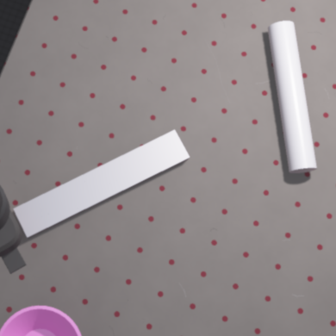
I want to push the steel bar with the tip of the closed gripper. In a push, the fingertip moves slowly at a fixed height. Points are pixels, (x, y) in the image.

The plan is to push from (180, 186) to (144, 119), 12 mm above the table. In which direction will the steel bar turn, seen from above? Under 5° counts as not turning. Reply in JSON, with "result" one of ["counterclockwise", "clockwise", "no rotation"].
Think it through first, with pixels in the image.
In the image, it goes mostly up.
The center of mass is at (101, 184).
The push's line passes right of the center of mass.
Pushing up, right of the center of mass, turns it counterclockwise.
Answer: {"result": "counterclockwise"}
